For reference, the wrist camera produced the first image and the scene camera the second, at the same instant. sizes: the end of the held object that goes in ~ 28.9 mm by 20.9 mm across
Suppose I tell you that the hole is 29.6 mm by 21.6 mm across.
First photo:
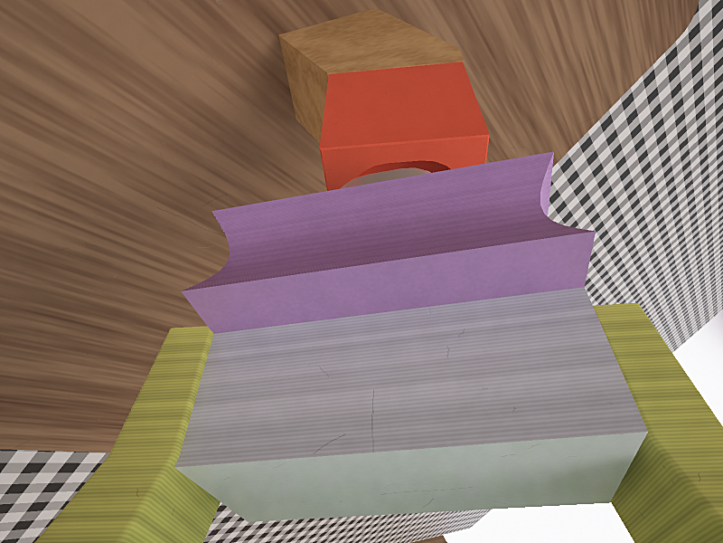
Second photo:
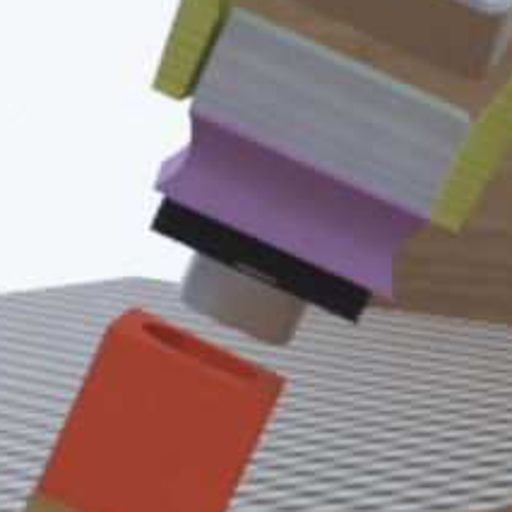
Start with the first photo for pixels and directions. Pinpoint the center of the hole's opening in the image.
(405, 197)
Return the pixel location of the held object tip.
(391, 206)
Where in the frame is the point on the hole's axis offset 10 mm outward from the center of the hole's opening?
(407, 221)
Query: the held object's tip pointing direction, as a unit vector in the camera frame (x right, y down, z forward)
[0.01, -0.72, 0.69]
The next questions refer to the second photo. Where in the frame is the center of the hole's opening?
(200, 351)
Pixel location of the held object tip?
(231, 319)
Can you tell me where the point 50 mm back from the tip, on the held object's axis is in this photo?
(325, 119)
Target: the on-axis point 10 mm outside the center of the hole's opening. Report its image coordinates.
(217, 312)
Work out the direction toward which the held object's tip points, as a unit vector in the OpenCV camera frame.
[-0.41, 0.88, 0.24]
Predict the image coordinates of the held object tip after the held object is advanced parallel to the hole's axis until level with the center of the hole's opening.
(211, 362)
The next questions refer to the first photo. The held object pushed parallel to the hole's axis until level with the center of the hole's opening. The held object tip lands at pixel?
(389, 179)
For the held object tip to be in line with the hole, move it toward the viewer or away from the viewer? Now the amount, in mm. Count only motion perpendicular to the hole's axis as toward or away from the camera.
away, 6.0 mm
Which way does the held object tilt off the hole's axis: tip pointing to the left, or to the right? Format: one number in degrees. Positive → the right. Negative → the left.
0
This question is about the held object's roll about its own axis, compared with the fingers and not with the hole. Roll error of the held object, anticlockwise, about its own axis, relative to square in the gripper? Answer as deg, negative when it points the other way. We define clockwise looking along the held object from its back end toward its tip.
7
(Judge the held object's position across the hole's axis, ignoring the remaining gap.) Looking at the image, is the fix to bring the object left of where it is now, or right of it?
The fix is to bring it right.
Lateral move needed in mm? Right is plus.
3.7 mm
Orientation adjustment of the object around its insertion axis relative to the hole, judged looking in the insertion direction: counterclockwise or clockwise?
clockwise
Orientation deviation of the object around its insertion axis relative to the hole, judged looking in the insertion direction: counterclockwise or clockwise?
counterclockwise
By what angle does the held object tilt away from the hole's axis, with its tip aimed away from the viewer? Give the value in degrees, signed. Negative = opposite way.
0
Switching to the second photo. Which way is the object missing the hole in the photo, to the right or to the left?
It's missing it to the right.
